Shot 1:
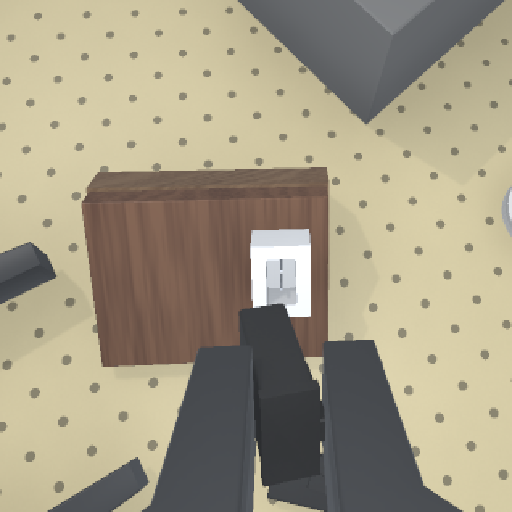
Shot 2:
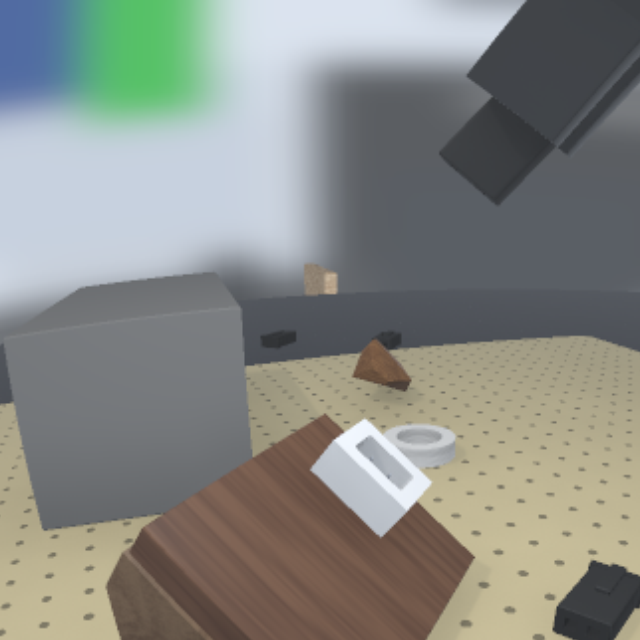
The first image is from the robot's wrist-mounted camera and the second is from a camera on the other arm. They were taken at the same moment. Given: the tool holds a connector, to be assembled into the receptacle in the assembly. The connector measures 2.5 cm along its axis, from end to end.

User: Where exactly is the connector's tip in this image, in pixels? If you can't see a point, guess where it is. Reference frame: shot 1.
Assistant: (262, 340)

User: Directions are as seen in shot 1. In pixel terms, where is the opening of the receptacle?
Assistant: (281, 282)

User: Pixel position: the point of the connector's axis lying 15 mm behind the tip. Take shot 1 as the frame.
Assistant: (278, 394)

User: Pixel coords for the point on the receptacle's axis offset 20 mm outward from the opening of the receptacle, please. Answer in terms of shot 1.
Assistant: (281, 322)

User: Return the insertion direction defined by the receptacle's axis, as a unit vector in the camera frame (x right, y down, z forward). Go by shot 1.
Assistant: [-0.09, -0.32, 0.94]

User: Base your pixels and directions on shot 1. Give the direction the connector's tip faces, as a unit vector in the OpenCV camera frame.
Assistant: [-0.28, -0.33, 0.90]

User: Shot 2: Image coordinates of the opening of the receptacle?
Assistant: (385, 462)

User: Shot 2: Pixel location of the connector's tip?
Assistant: (468, 180)

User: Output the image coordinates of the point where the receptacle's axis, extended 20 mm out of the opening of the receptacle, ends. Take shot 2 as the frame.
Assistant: (435, 406)

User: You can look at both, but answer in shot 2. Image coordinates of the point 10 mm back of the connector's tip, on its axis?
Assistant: (501, 145)

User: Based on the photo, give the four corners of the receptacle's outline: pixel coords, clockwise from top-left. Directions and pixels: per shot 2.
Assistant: (354, 446), (370, 434), (414, 477), (401, 491)

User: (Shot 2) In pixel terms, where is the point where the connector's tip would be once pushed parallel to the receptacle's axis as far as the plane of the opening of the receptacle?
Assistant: (304, 393)

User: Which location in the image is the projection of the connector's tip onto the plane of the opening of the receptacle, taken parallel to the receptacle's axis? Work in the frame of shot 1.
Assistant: (268, 202)

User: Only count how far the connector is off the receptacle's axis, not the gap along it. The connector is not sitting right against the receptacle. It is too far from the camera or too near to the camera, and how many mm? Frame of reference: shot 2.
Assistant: Too far from the camera, by 1.1 mm.

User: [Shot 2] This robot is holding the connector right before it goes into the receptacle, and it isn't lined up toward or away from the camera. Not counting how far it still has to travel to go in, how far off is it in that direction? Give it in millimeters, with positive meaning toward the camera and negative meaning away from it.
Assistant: -1.1 mm

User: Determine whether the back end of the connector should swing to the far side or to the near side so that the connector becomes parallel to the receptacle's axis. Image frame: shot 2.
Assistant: Near side

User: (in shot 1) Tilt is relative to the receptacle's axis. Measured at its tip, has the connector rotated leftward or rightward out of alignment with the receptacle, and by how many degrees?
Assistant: Leftward, 11°
